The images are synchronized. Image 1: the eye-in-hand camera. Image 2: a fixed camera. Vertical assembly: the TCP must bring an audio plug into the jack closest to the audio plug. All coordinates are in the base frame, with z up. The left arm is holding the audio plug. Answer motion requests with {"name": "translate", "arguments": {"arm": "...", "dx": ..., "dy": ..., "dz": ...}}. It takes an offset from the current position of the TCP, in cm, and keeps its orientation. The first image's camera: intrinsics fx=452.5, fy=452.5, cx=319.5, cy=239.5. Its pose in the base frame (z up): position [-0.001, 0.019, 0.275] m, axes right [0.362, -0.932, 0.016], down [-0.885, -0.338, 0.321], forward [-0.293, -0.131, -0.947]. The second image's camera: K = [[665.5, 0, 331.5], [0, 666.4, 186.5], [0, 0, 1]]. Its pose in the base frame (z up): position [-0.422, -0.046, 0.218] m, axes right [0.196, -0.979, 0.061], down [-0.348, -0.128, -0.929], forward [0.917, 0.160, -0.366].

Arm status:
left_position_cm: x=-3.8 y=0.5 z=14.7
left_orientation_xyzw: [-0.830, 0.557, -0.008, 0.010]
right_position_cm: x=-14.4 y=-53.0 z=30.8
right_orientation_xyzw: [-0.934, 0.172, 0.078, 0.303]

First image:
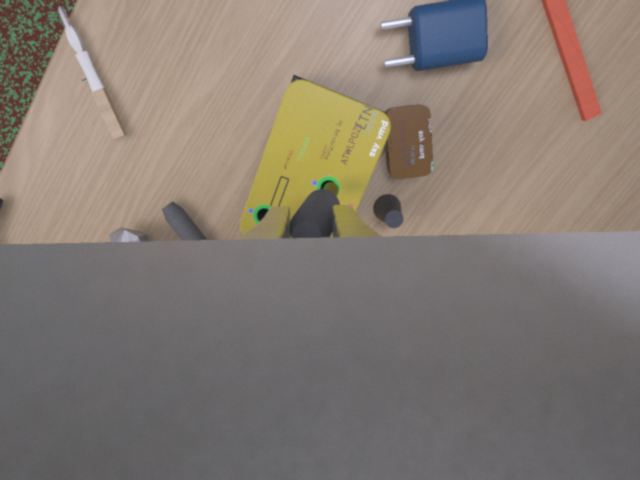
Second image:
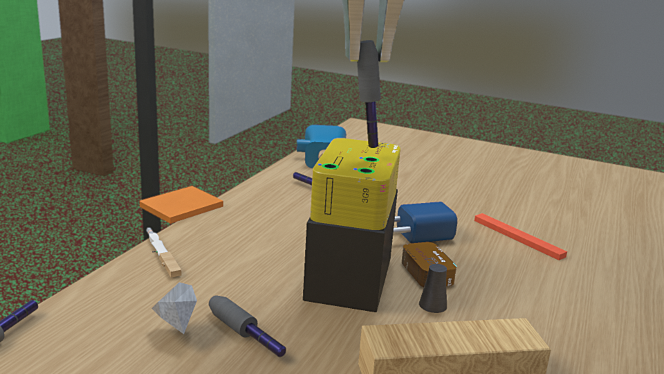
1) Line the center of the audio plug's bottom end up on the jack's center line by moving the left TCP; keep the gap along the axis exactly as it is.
{"name": "translate", "arguments": {"arm": "left", "dx": -0.1, "dy": 0.1, "dz": 0.0}}

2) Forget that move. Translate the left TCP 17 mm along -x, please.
{"name": "translate", "arguments": {"arm": "left", "dx": -1.7, "dy": 0.0, "dz": 0.0}}
